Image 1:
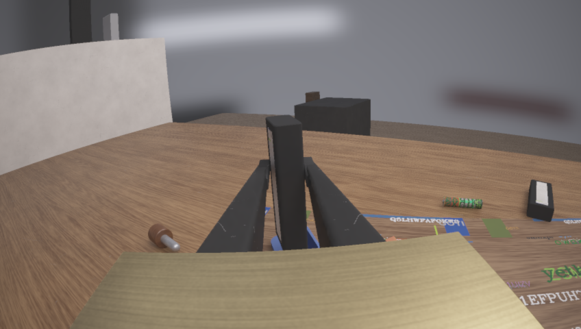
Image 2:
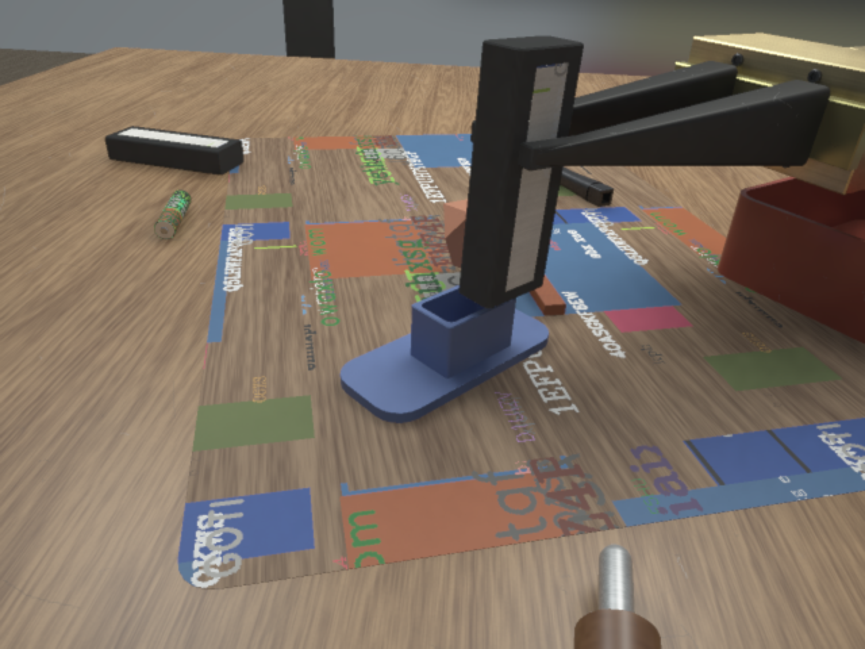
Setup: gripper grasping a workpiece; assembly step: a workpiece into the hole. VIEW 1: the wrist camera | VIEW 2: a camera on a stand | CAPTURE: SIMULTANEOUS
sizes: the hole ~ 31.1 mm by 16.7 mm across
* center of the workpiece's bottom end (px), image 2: (501, 289)
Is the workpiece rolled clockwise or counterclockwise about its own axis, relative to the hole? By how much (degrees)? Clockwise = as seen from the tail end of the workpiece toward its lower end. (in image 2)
clockwise, 1°
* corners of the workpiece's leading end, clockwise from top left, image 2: (457, 292), (513, 270), (543, 286), (487, 309)
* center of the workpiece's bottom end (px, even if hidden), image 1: (291, 240)
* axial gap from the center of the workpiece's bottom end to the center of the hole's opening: 6 mm
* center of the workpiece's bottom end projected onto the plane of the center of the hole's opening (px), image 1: (291, 248)
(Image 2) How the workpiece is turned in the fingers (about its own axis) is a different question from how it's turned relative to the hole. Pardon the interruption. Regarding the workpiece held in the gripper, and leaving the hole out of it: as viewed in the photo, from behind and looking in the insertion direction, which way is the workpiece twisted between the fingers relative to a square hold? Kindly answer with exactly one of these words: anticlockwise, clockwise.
anticlockwise
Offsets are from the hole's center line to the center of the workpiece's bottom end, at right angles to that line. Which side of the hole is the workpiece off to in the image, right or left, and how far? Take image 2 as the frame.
Right, 13 mm
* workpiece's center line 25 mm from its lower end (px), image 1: (288, 208)
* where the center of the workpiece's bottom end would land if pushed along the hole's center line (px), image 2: (499, 303)
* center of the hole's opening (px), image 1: (301, 239)
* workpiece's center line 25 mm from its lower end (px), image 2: (509, 224)
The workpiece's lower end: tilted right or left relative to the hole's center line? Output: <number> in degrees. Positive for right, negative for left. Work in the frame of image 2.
-1
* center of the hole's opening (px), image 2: (465, 300)
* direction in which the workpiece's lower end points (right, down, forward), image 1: [0.06, 0.94, 0.33]
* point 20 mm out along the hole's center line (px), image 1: (300, 215)
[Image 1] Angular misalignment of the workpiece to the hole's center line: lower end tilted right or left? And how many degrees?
right, 1°
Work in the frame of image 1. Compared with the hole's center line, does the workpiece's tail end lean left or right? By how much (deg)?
left, 1°
